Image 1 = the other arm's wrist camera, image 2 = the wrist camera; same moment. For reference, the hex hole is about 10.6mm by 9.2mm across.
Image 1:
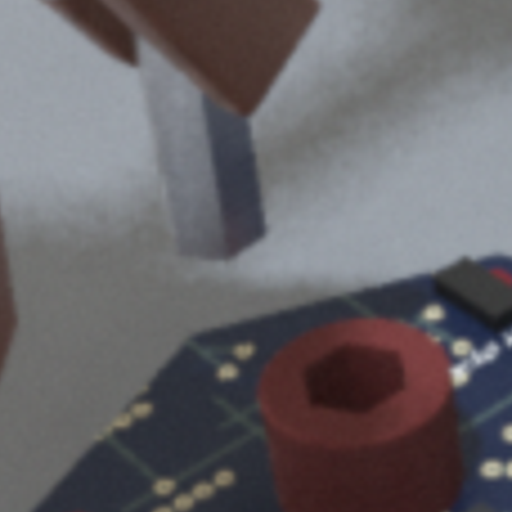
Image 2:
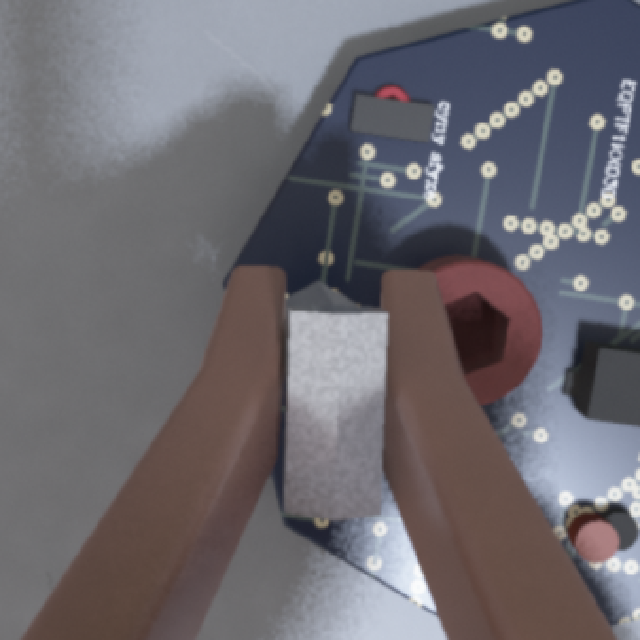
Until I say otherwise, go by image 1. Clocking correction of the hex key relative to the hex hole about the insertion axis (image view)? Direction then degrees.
CW 7 deg

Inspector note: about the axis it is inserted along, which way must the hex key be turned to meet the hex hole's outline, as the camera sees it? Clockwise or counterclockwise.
clockwise

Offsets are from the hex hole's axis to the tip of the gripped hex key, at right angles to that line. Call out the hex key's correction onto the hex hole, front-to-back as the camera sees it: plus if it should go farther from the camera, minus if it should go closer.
-16.0 mm

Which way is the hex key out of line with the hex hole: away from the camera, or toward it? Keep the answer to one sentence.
It is out of line away from the camera.

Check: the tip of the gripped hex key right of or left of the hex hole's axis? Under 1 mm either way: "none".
Left

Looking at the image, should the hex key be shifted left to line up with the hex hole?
No

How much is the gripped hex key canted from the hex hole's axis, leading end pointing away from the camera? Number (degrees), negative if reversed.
1
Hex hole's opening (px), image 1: [354, 377]
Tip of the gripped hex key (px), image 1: [218, 235]
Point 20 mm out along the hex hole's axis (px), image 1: [327, 201]
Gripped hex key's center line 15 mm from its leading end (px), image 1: [195, 105]
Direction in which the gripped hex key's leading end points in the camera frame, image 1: [0.08, 0.75, 0.66]
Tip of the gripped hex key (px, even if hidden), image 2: [316, 322]
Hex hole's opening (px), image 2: [469, 334]
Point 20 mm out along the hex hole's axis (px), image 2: [493, 354]
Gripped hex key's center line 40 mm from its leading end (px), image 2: [336, 367]
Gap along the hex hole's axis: 6.9 mm
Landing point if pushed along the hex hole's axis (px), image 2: [316, 317]
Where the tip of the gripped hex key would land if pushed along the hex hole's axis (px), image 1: [229, 292]
